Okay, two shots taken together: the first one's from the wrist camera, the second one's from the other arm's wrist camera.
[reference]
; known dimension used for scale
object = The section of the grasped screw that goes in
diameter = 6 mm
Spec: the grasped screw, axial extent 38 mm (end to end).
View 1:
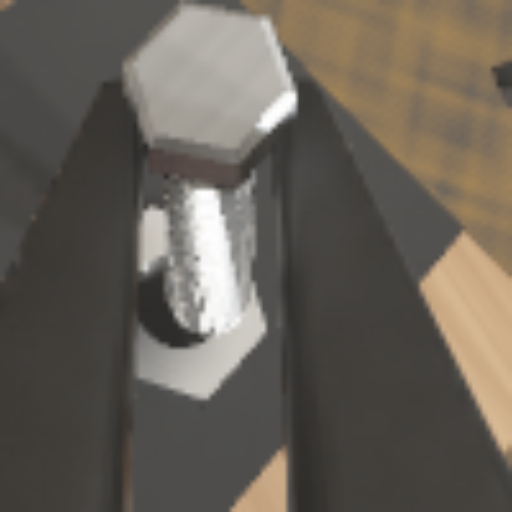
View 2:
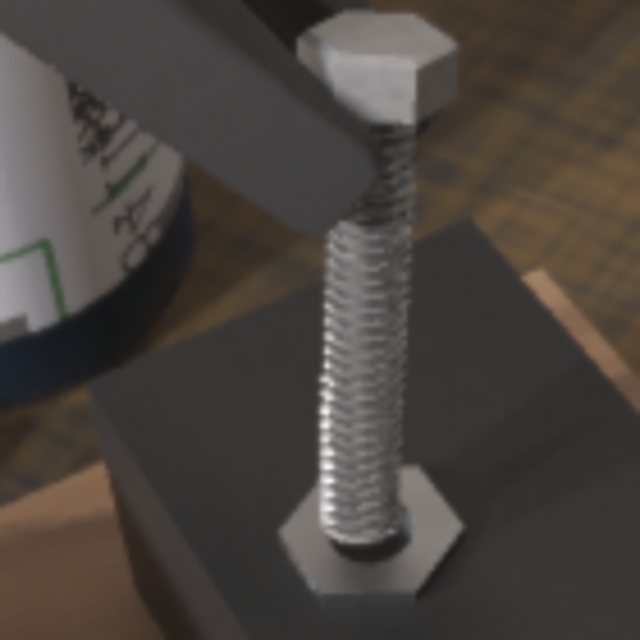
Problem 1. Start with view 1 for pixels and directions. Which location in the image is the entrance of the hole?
[177, 301]
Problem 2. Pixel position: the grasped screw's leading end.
[209, 295]
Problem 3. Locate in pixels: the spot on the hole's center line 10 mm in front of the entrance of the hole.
[222, 253]
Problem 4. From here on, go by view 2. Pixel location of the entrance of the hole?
[371, 529]
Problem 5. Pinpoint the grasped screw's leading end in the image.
[358, 523]
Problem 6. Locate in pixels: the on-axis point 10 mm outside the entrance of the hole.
[359, 439]
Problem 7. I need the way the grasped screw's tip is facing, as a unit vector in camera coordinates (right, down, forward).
[-0.11, 0.87, 0.49]
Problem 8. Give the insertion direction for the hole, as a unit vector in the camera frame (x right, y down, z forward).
[-0.03, 0.68, 0.74]
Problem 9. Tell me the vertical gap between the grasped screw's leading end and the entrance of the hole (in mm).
2.4
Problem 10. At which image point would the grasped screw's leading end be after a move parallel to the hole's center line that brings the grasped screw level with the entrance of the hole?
[361, 544]
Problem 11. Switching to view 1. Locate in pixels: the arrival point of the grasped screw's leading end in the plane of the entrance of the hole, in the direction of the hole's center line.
[198, 305]
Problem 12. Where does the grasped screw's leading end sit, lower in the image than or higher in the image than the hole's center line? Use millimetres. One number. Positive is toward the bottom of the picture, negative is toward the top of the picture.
0.2
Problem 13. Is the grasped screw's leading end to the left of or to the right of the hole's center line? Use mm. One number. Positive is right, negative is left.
1.6
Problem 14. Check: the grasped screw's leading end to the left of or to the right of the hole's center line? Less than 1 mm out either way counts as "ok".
right
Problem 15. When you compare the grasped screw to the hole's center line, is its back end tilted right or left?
left
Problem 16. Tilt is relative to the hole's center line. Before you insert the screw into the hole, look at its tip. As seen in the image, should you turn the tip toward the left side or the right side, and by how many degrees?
The left side, 19 degrees
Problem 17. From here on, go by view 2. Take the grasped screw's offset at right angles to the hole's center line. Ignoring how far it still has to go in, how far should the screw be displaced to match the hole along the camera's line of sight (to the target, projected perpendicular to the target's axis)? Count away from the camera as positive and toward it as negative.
+1.4 mm
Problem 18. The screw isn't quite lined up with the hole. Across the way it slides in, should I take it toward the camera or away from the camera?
away
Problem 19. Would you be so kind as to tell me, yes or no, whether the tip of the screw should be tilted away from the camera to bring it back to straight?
Yes
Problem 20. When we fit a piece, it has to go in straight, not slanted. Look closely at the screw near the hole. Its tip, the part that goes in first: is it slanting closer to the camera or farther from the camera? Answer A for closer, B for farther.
A
